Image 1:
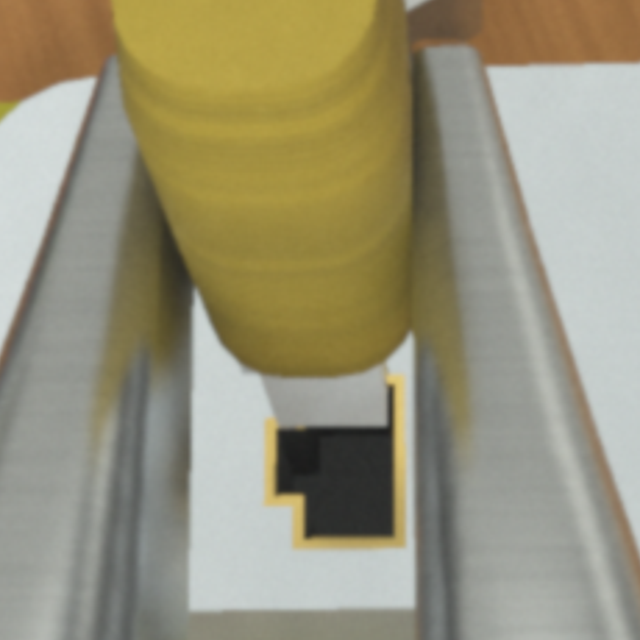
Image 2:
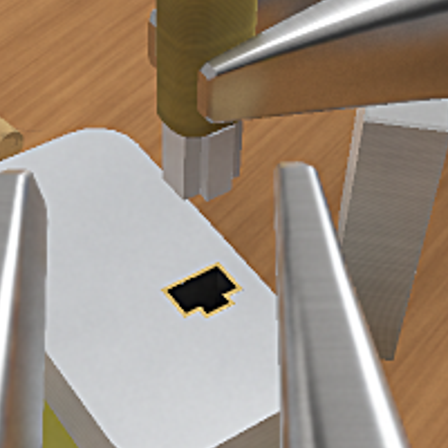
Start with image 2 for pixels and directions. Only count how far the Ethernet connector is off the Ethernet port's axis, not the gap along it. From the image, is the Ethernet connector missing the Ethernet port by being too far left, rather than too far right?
Yes
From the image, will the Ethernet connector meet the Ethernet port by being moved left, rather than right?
No
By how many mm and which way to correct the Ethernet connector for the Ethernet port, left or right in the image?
0.9 mm right
